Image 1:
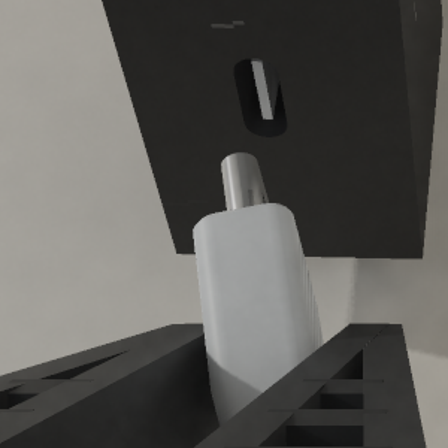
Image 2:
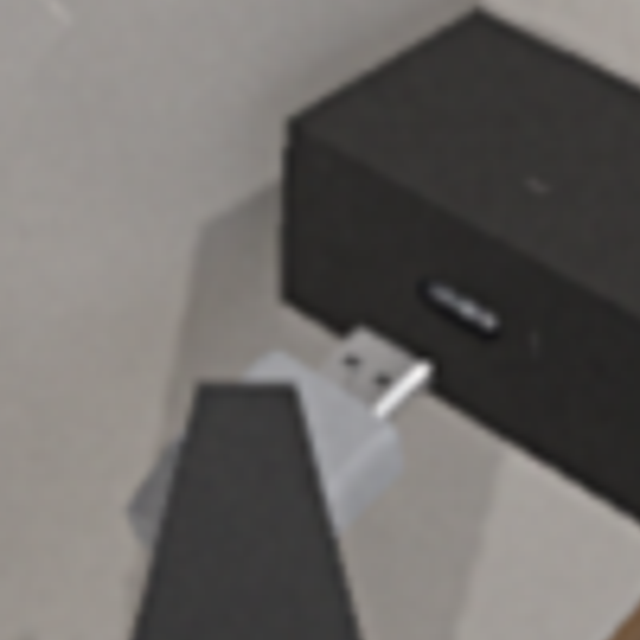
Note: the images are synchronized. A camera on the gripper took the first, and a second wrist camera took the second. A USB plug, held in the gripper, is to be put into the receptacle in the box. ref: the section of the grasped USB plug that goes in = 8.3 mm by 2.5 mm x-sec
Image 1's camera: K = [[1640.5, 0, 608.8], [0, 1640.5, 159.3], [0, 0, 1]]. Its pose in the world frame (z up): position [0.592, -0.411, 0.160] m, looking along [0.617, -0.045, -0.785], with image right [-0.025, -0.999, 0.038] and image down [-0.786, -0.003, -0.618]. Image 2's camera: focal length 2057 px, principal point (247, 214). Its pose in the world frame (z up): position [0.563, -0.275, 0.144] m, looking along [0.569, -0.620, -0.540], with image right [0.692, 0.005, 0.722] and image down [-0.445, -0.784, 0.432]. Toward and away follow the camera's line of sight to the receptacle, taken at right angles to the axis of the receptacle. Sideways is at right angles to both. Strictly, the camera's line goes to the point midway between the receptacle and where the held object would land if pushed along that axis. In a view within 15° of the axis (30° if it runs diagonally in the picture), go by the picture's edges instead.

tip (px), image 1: (246, 185)
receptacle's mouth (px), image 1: (261, 99)
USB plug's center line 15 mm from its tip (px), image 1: (270, 363)
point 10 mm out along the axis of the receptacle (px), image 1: (242, 206)
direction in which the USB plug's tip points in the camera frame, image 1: [-0.24, -0.78, 0.58]
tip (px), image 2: (395, 355)
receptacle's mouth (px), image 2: (456, 311)
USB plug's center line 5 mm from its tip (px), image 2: (355, 393)
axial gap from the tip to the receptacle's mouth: 8 mm
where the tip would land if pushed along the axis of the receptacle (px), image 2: (456, 311)
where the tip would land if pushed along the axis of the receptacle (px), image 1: (261, 99)
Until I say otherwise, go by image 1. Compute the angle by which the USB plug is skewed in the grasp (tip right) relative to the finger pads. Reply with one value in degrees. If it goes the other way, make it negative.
-14
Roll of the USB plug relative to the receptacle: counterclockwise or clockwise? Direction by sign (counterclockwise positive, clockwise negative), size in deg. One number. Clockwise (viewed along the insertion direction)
2
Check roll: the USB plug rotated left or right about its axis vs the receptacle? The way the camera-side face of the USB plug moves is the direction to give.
left
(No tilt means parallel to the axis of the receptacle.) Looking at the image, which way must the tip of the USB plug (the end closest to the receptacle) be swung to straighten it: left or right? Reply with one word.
right
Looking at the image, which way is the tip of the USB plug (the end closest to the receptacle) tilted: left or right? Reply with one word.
left
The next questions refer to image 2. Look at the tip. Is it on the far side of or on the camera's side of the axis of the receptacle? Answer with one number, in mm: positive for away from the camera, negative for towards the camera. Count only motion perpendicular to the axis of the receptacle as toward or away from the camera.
0
